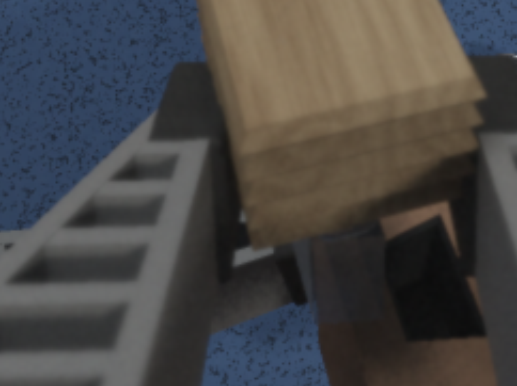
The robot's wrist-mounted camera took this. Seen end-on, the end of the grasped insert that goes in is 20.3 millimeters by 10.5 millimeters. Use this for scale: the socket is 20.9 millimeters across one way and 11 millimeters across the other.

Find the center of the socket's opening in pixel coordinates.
x=427, y=282

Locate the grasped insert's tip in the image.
x=333, y=274

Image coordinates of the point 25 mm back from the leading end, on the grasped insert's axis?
x=330, y=186

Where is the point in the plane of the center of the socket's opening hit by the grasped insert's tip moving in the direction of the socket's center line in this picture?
x=333, y=280

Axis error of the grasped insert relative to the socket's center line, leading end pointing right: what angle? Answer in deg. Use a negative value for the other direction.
0

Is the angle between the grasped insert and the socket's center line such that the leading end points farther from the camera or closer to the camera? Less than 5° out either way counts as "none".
none

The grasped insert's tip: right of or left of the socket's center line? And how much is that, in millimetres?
15 mm left
